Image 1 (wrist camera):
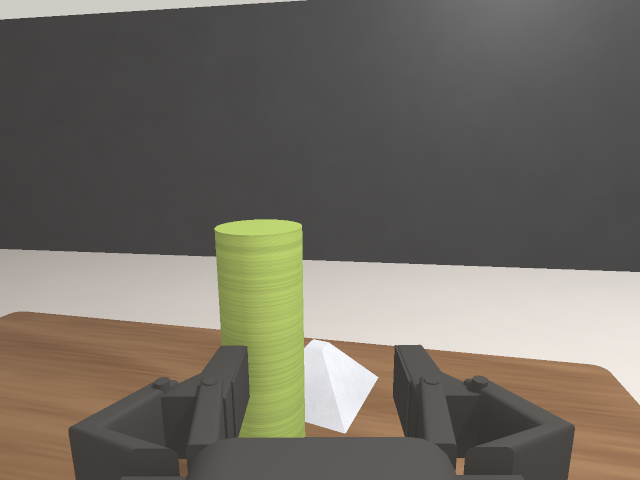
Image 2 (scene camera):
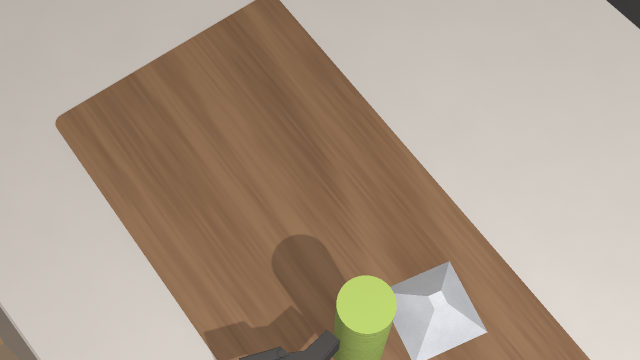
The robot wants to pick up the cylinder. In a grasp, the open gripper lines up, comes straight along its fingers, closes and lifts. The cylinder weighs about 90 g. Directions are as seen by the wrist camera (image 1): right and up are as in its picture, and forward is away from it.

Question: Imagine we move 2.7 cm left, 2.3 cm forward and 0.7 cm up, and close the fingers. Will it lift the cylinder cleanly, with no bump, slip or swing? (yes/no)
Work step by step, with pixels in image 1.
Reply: Open fingertips: (196, 338) and (322, 338)
Their height above the table: 5.6 cm
Way in: clear.
The fingers overlap it by 2.5 cm from their tips.
Width at the pads: 3.4 cm
Once gripped, the pads press on it head-on.
Weight: about 90 g
Center of mass: (263, 350)
The pads can hold that.
Answer: yes
